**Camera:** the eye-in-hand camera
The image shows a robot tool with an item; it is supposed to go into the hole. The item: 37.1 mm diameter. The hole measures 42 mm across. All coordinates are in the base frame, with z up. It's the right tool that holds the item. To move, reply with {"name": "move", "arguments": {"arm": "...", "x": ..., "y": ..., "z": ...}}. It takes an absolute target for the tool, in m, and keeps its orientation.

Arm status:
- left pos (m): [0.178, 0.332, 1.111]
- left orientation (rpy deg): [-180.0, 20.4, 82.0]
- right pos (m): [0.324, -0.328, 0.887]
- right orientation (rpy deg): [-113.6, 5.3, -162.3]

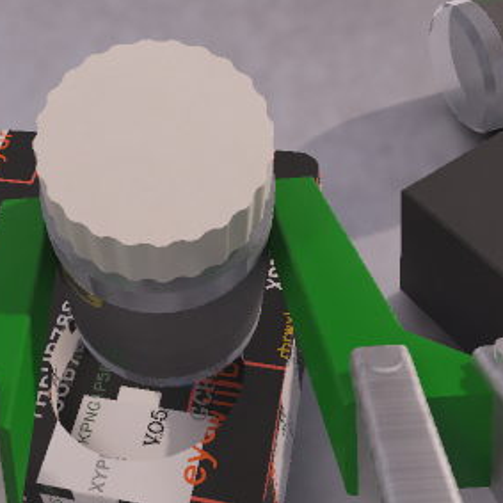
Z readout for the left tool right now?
1.111 m
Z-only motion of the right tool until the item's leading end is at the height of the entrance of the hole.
{"name": "move", "arguments": {"arm": "right", "x": 0.324, "y": -0.328, "z": 0.864}}
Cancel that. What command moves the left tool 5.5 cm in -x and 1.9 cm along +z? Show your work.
Now at [0.178, 0.332, 1.111]
Move by [-0.055, 0.000, 0.019]
x: 0.178 - 0.055 = 0.123
y: 0.332 + 0.000 = 0.332
z: 1.111 + 0.019 = 1.130
Final answer: {"name": "move", "arguments": {"arm": "left", "x": 0.123, "y": 0.332, "z": 1.130}}
